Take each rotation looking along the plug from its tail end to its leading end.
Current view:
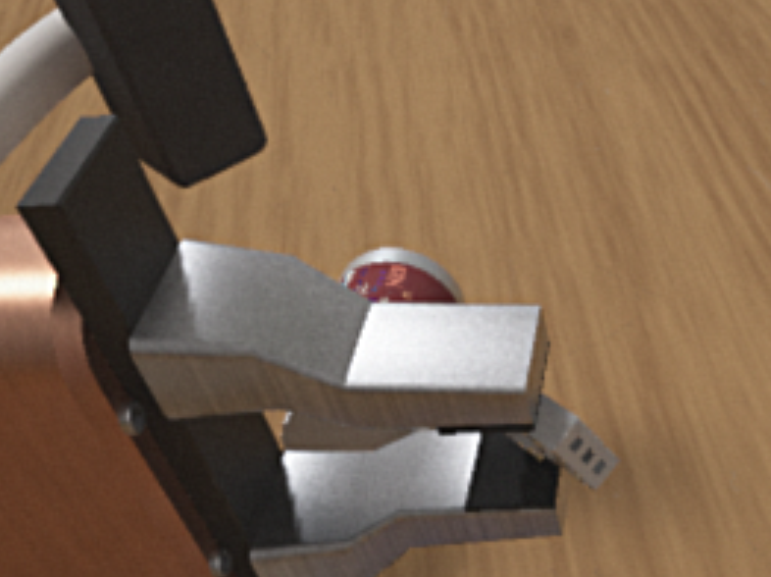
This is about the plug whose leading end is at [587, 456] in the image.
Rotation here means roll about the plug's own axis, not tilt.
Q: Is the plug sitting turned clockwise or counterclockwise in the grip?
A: Clockwise
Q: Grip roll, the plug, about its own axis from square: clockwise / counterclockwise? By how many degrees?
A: 23° clockwise
